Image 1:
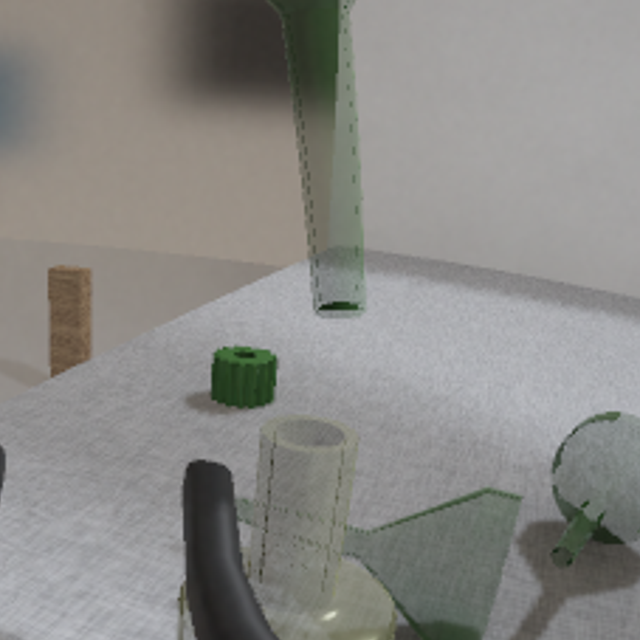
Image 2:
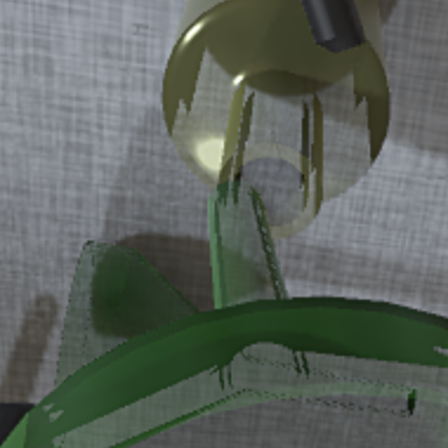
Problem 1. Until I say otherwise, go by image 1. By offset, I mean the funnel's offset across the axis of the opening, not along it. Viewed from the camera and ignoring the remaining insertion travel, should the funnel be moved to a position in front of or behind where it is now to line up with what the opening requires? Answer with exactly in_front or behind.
behind
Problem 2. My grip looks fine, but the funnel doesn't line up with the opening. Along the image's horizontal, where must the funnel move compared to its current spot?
To the left of it.
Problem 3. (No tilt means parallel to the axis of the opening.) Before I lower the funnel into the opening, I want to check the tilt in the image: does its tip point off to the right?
Yes
